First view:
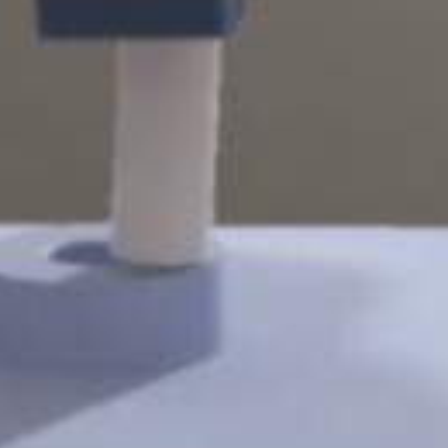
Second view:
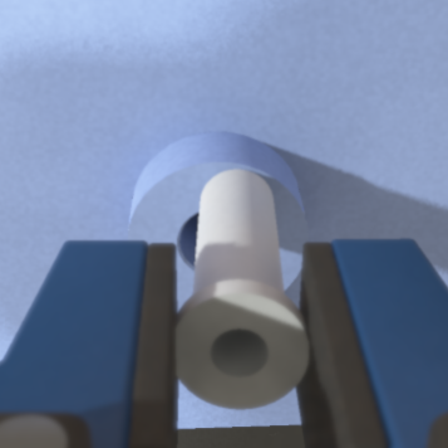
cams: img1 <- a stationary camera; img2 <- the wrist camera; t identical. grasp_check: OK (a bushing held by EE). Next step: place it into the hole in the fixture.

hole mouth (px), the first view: [98, 252]
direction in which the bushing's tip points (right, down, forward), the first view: [-0.02, 0.99, 0.17]
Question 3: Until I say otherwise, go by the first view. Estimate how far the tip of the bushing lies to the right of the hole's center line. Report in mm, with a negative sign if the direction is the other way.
5
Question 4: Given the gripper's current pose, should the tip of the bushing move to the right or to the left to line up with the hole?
left
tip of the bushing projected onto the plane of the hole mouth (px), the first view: [159, 259]
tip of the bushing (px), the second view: [236, 203]
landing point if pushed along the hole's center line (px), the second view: [236, 200]
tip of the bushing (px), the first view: [159, 253]
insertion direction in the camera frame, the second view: [0.00, -0.45, 0.90]
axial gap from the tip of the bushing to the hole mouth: 0 mm
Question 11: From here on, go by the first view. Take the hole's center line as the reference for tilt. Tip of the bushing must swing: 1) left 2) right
2
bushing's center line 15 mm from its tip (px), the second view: [238, 272]
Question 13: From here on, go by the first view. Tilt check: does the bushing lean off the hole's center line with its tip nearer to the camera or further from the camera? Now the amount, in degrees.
1 deg nearer
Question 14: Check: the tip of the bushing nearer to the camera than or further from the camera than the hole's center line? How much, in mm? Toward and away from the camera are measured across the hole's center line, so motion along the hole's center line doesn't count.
3 mm nearer
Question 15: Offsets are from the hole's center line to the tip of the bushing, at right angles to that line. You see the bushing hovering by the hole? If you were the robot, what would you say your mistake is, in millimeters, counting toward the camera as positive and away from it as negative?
+3 mm
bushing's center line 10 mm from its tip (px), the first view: [165, 134]
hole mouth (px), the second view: [218, 243]
